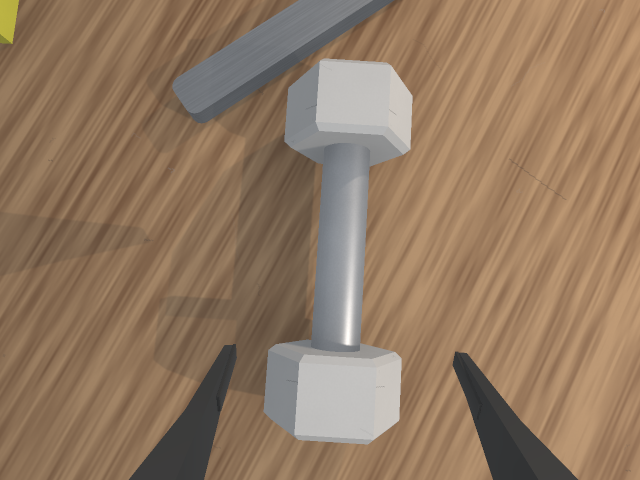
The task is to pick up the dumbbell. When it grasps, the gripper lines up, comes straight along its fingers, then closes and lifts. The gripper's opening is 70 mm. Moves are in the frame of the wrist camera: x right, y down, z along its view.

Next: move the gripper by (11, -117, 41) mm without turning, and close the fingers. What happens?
The fingers miss it, and close on air.
